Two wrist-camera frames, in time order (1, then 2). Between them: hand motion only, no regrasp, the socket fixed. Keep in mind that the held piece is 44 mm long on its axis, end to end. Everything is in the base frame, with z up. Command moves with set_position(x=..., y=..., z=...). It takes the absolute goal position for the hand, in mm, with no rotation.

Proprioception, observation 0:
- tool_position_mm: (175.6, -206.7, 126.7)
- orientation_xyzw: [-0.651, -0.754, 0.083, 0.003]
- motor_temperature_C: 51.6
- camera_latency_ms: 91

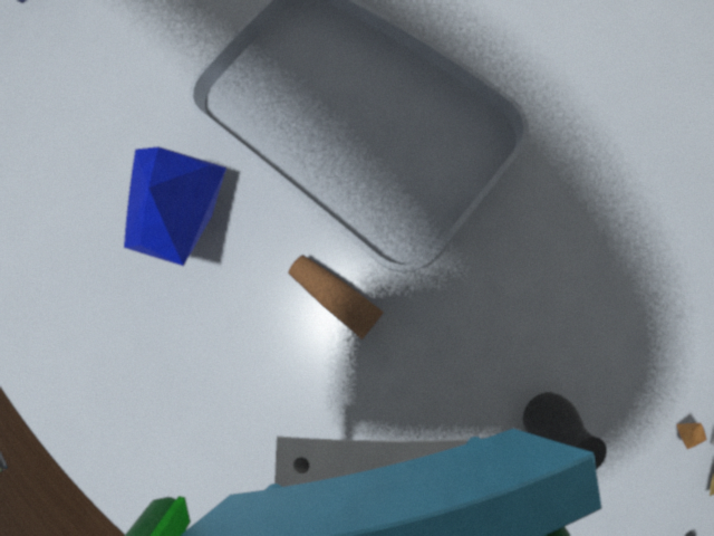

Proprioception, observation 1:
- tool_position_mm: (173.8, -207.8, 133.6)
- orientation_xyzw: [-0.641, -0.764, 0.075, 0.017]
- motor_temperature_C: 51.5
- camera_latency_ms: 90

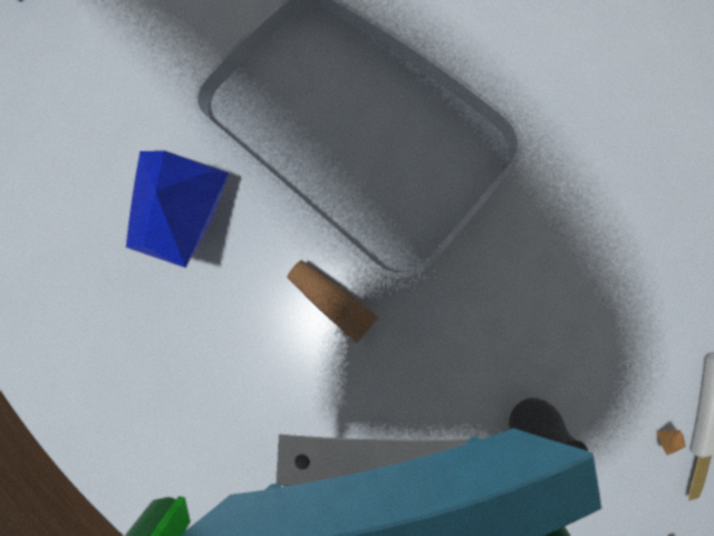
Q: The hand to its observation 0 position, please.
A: set_position(x=175.6, y=-206.7, z=126.7)
